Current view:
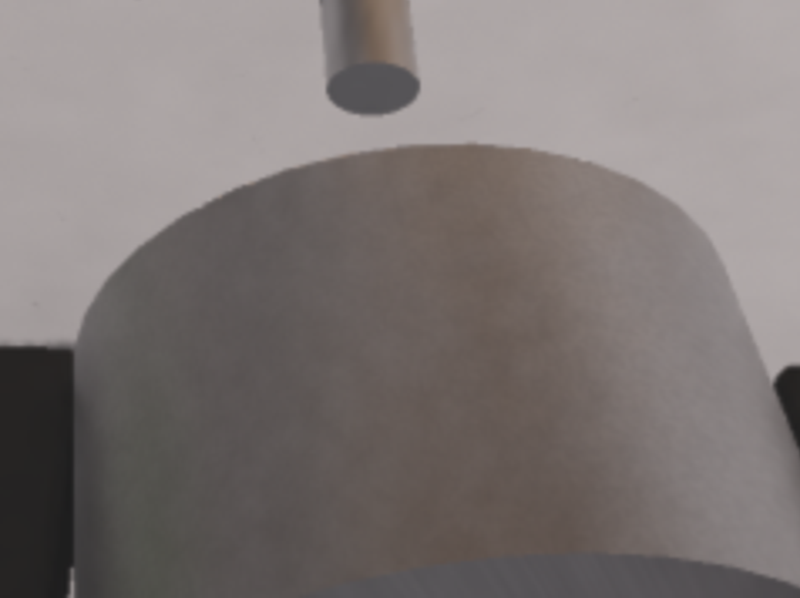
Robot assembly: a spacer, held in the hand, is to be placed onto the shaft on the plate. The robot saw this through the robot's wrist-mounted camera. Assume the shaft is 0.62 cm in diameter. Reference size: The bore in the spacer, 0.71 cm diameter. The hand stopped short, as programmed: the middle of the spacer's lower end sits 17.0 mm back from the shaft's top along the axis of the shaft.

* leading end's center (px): [399, 348]
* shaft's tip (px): [373, 89]
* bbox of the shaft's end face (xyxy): [326, 62, 419, 115]
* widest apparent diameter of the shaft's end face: 94 px
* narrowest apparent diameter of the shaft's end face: 53 px
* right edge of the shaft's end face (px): [420, 86]
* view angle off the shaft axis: 57 deg
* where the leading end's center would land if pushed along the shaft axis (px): [373, 83]
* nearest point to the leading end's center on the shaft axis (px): [399, 353]
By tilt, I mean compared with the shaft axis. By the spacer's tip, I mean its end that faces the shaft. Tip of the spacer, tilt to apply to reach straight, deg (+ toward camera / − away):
5°
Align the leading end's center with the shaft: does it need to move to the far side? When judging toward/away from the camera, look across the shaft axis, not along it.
yes
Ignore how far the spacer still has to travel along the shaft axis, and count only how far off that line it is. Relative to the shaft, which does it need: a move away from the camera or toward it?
away
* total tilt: 7 deg
